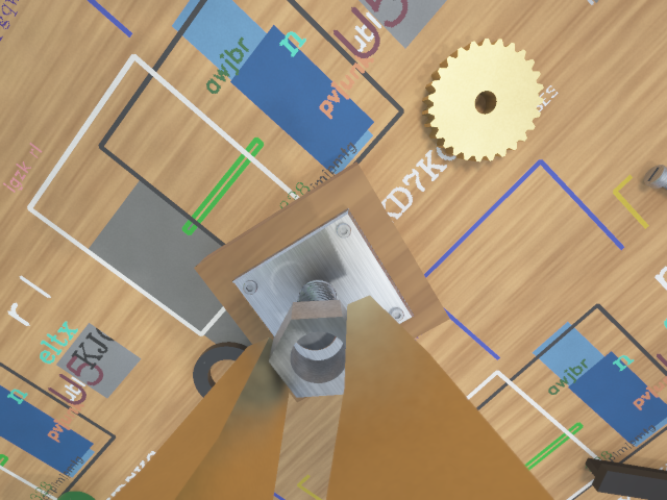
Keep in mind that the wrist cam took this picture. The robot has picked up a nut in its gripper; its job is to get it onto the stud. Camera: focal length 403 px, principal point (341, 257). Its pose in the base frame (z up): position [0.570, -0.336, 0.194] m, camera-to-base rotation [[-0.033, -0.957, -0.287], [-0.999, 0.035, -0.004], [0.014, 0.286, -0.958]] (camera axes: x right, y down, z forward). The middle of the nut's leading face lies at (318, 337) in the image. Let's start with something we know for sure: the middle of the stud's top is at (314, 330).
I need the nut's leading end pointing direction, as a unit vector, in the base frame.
[-0.02, 0.06, -1.00]

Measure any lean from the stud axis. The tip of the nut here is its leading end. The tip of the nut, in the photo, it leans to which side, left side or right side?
left

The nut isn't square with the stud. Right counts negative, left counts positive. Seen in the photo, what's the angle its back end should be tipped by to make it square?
3°

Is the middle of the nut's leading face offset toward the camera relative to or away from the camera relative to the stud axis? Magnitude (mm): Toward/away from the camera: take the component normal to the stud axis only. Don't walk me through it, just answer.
0 mm

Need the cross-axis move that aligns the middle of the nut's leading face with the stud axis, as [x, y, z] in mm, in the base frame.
[0.7, 1.3, 0.0]
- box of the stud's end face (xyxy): [293, 311, 336, 349]
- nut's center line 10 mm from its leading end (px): (318, 352)
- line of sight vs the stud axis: 27°
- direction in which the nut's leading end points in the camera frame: [-0.07, -0.26, 0.96]
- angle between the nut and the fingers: 4°
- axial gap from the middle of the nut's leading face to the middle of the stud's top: 3 mm
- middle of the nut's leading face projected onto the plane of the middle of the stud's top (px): (318, 332)
